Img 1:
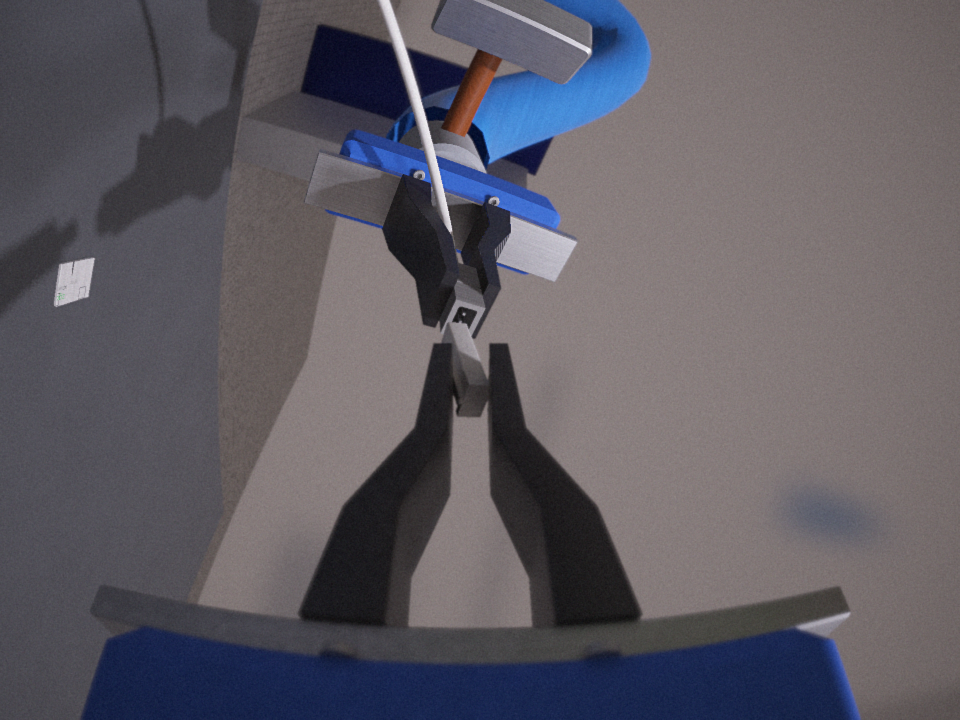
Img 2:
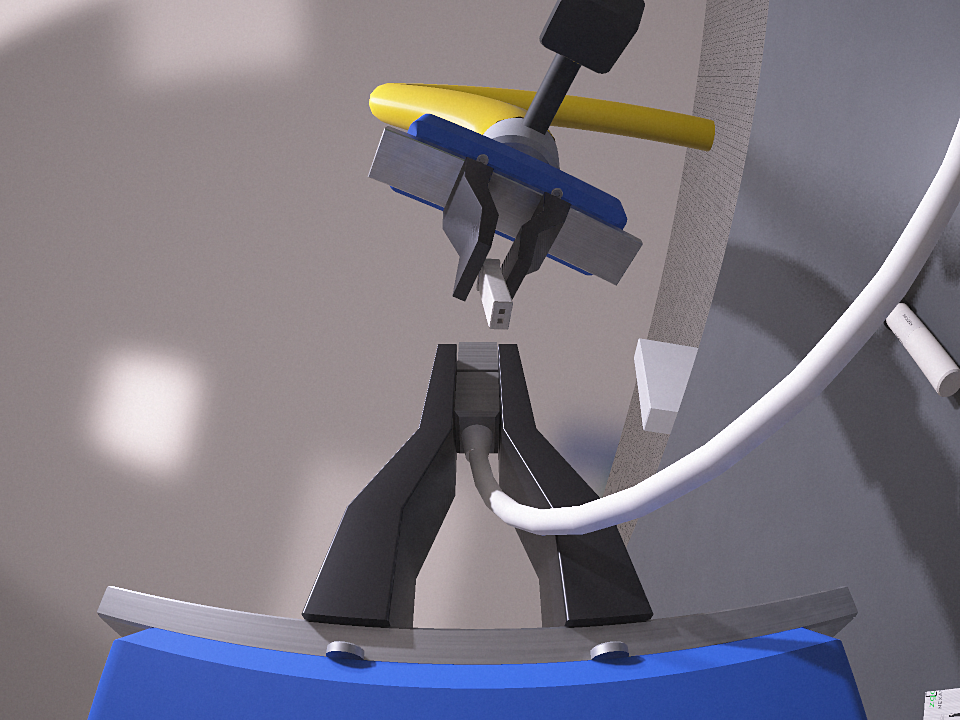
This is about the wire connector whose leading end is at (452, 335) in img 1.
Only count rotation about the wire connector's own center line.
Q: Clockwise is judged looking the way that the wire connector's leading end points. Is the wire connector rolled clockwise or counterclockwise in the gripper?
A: clockwise
